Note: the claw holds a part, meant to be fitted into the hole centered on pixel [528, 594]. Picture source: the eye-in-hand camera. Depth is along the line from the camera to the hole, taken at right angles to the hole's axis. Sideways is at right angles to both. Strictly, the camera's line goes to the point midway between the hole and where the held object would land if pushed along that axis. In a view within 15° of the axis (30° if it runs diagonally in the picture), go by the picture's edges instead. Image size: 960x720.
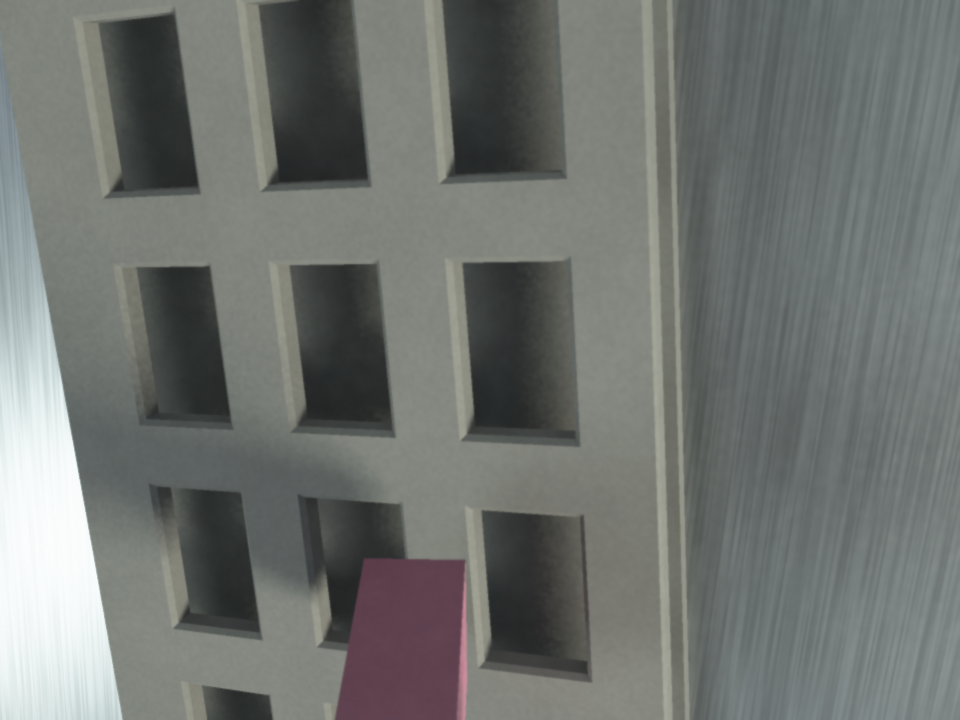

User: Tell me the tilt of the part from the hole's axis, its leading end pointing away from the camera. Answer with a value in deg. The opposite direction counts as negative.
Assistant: -3
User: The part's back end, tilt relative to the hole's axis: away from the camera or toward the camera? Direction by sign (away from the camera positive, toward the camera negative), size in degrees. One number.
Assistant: 3
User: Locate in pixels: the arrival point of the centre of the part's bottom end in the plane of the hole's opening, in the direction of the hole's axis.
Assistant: [442, 584]
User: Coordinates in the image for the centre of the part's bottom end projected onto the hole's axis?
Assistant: [508, 626]
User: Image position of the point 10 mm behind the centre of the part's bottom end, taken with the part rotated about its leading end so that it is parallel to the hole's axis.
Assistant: [383, 658]
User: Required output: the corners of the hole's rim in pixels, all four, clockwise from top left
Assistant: [470, 511], [578, 519], [586, 677], [482, 663]
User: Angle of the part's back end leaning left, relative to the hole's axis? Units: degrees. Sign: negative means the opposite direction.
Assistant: -22
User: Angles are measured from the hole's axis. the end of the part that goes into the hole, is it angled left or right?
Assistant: left
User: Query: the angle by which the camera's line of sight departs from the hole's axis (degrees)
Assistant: 33
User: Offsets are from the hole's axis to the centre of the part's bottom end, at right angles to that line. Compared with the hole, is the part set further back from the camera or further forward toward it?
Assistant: Further back
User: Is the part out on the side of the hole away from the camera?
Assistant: Yes
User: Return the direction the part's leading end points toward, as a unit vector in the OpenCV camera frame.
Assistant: [0.02, -0.49, 0.87]
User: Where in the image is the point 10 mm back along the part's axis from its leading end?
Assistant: [411, 678]
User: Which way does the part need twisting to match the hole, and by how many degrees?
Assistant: Counterclockwise, 7°
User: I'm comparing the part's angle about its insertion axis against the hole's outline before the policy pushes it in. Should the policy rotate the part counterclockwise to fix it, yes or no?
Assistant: Yes.
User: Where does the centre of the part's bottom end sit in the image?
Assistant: [418, 615]
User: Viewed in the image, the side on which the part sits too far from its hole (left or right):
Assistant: Left
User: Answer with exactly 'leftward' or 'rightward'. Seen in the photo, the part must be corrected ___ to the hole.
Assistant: rightward
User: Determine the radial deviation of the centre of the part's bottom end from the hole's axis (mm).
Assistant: 12
